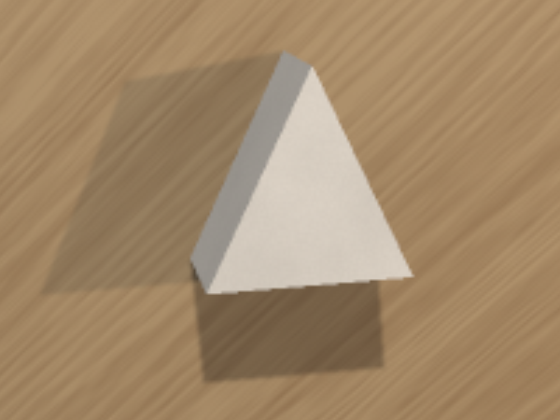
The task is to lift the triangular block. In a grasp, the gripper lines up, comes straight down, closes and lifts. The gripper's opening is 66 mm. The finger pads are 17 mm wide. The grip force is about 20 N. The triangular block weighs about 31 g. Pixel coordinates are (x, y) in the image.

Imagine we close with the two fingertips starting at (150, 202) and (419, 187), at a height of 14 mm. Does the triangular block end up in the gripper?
Yes.
